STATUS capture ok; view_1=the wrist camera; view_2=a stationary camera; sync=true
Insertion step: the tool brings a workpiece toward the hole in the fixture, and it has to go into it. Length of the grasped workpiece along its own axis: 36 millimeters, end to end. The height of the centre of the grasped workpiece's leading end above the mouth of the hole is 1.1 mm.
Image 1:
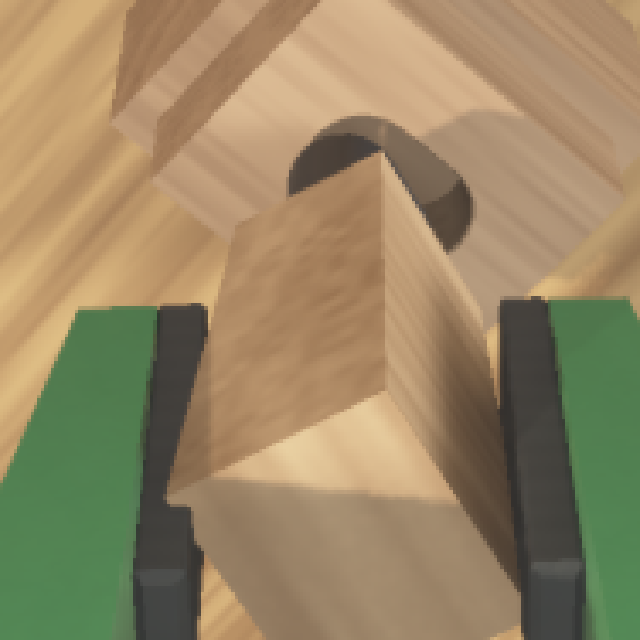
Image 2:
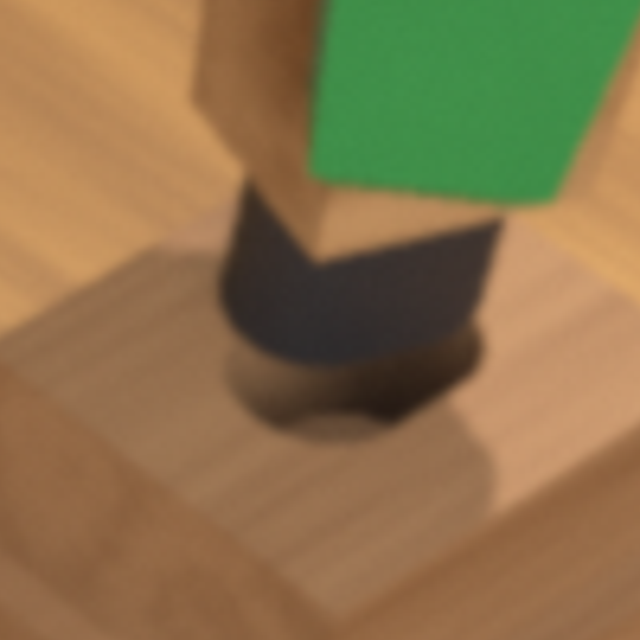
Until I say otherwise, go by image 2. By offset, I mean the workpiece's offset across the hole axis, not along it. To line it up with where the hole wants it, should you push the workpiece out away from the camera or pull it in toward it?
Pull in
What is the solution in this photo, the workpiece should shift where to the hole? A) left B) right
B
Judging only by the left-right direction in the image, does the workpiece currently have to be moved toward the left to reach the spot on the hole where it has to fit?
No
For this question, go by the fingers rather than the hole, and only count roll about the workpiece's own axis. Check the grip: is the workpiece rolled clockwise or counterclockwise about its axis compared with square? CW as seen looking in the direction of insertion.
Counterclockwise
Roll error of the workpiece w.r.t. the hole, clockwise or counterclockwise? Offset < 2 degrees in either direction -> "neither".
Clockwise
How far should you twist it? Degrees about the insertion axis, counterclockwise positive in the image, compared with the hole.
+19
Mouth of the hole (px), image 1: (388, 191)
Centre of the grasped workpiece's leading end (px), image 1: (360, 206)
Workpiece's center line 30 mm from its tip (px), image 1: (354, 488)
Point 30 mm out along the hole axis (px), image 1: (401, 466)
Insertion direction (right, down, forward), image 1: [-0.02, -0.51, 0.86]
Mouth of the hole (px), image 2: (355, 355)
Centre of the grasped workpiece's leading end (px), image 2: (348, 303)
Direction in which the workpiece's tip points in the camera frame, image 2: [-0.02, 0.73, 0.69]
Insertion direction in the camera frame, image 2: [-0.02, 0.71, 0.70]
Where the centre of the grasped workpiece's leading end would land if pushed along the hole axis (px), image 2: (342, 324)
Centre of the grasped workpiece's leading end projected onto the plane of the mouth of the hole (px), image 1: (360, 198)
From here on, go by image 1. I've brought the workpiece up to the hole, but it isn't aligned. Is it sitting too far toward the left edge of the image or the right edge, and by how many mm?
The left edge, 1.6 mm
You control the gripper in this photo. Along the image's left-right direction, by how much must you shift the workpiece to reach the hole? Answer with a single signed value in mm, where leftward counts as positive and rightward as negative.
-1.6 mm
